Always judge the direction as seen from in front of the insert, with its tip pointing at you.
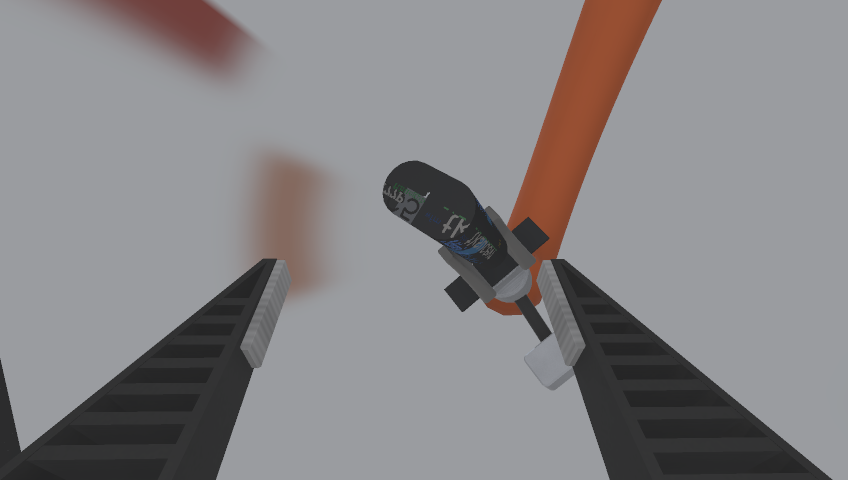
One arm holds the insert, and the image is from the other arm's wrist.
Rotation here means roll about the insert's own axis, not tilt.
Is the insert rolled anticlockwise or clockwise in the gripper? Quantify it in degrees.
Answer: Anticlockwise, 17°
